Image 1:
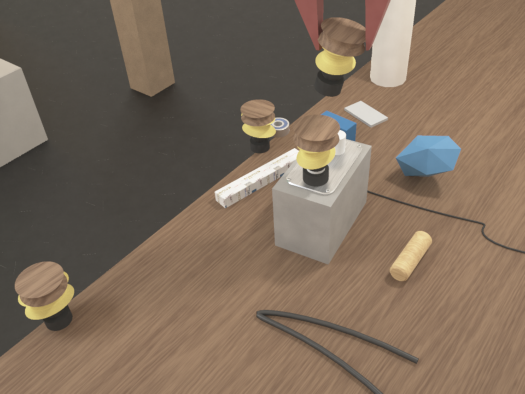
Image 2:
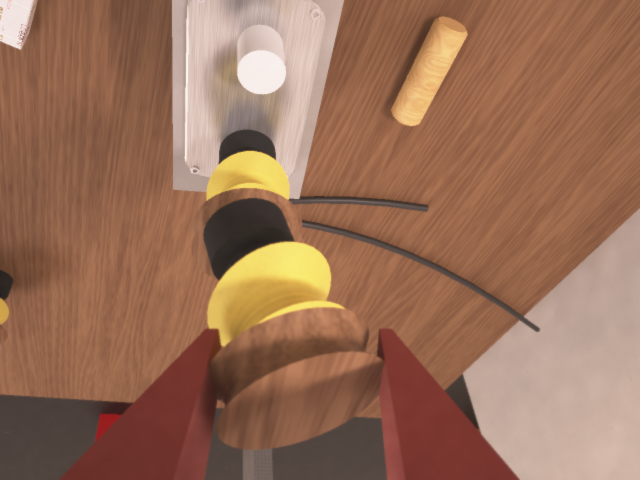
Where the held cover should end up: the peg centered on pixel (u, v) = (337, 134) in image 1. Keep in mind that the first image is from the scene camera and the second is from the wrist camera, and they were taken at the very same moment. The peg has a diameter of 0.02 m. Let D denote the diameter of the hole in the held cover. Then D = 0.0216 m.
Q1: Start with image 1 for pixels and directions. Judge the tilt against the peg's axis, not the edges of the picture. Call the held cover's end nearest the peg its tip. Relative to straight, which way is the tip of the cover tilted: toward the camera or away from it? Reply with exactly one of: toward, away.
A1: away

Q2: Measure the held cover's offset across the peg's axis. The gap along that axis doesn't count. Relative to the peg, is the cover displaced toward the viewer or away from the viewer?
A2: Toward the viewer

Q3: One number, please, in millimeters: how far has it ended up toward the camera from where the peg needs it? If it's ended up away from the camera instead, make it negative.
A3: +16.7 mm

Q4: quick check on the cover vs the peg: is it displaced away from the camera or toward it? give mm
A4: toward the camera, 16.7 mm

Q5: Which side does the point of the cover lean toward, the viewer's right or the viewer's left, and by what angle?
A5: The viewer's left, 13°

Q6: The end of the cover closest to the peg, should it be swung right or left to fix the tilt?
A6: It should be swung right.

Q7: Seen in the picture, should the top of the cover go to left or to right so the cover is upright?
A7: left

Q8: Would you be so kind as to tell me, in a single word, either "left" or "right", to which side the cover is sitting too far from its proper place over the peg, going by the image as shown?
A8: left

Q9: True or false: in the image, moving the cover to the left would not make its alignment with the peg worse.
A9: False

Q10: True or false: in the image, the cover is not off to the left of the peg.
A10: False
